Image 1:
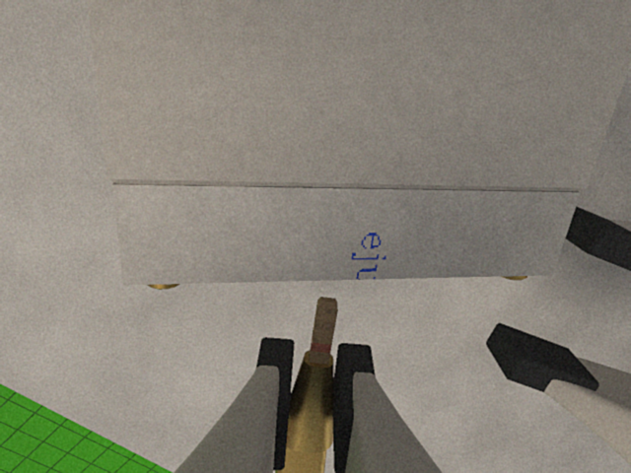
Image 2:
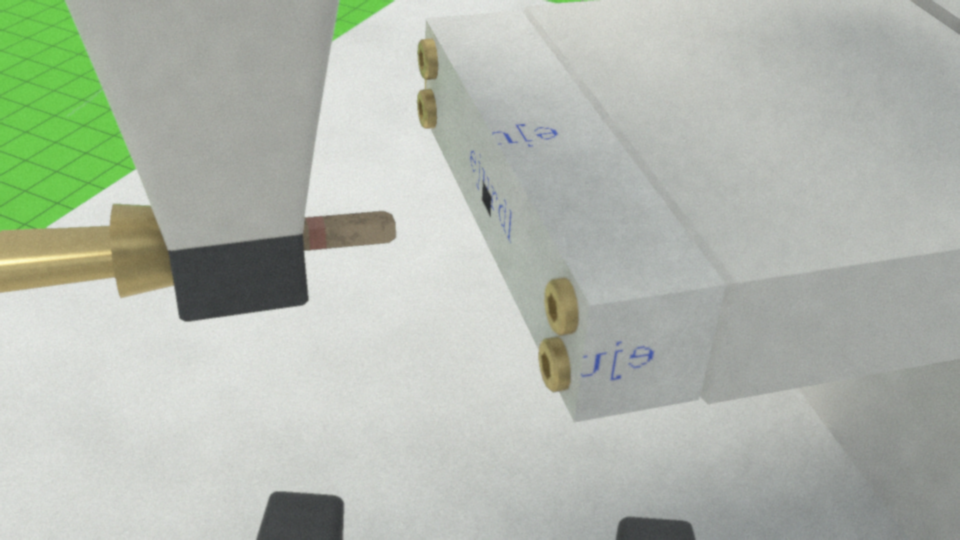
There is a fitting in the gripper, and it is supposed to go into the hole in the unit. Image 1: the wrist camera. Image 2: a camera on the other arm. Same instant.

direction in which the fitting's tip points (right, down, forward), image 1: [0.13, -0.90, -0.41]
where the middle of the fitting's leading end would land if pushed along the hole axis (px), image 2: (484, 214)
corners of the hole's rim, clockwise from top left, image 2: (482, 179), (491, 197), (490, 218), (481, 200)
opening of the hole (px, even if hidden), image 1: (340, 250)
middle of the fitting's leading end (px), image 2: (394, 226)
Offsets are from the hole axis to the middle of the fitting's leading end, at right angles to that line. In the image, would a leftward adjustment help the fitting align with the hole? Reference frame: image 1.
No
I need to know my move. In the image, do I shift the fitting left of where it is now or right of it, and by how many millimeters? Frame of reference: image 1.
Right of it, 1.2 mm
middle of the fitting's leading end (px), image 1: (328, 300)
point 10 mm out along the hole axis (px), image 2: (416, 207)
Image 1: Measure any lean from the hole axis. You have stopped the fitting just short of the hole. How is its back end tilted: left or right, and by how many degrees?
Left, 3°
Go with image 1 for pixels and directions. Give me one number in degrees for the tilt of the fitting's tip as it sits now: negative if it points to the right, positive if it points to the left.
-3°
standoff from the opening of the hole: 13.0 mm
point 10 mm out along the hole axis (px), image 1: (335, 295)
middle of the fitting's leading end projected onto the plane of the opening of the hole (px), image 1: (334, 243)
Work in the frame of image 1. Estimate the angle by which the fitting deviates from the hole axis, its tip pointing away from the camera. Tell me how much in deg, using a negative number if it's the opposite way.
+1
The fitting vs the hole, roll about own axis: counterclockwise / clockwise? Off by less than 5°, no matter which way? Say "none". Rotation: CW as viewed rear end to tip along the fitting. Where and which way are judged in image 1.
counterclockwise
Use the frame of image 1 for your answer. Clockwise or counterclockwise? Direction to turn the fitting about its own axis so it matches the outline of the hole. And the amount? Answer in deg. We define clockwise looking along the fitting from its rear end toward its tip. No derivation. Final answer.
11° clockwise
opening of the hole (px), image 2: (486, 198)
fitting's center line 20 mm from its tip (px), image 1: (315, 377)
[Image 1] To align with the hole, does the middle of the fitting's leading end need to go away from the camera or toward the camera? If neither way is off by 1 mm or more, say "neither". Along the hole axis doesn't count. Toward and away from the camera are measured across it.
toward
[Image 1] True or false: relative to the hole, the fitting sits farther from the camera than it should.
True
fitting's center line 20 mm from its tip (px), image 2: (246, 239)
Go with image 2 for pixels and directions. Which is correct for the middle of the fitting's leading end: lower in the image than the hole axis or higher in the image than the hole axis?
lower
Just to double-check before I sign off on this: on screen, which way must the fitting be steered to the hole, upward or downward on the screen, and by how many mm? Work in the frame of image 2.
Upward, 2.2 mm
